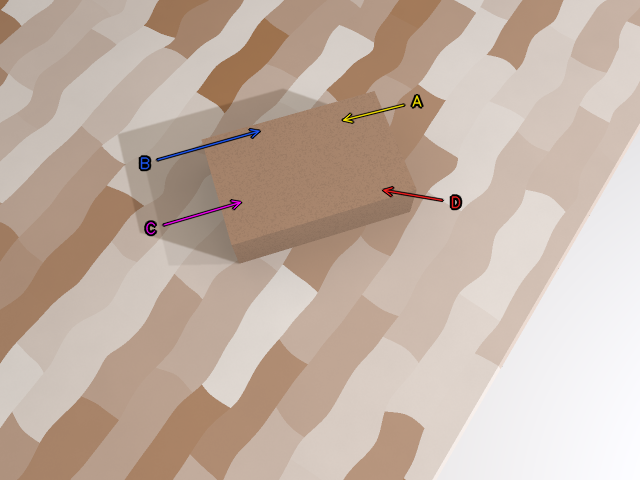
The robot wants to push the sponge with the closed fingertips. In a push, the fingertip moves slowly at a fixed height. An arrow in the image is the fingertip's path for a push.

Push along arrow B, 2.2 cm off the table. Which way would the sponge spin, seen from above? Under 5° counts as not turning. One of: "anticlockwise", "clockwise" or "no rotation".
clockwise
